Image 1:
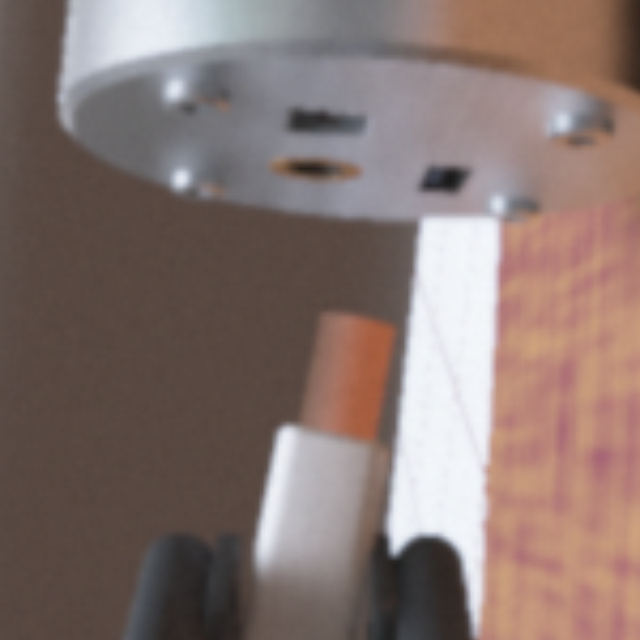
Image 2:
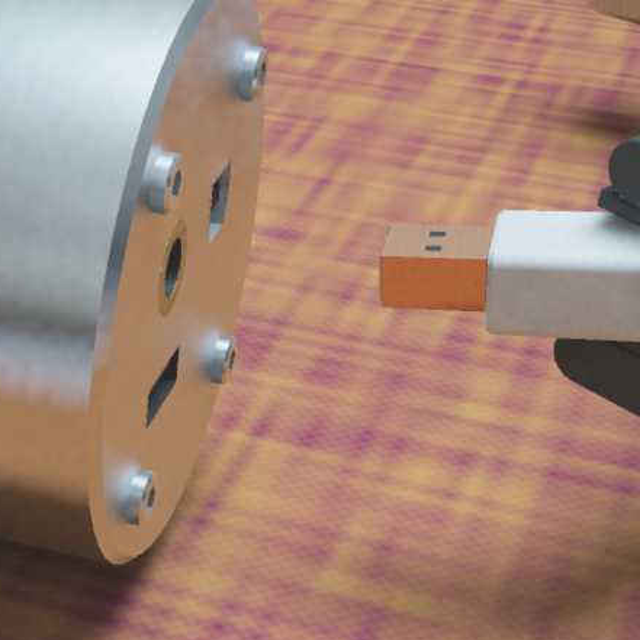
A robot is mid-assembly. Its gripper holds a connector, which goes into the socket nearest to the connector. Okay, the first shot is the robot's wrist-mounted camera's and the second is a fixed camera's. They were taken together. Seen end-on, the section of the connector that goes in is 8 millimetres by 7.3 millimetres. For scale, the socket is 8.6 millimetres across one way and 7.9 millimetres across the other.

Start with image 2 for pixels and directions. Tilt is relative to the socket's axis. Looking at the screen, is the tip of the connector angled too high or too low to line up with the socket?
Too low
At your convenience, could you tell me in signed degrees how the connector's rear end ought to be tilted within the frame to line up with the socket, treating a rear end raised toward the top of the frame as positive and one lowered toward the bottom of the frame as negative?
-7°
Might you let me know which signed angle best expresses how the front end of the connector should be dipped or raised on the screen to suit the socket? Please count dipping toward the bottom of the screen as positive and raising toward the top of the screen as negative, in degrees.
-7°
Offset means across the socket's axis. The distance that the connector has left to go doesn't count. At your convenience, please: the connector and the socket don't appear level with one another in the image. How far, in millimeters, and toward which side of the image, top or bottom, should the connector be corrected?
Toward the top, 4 mm
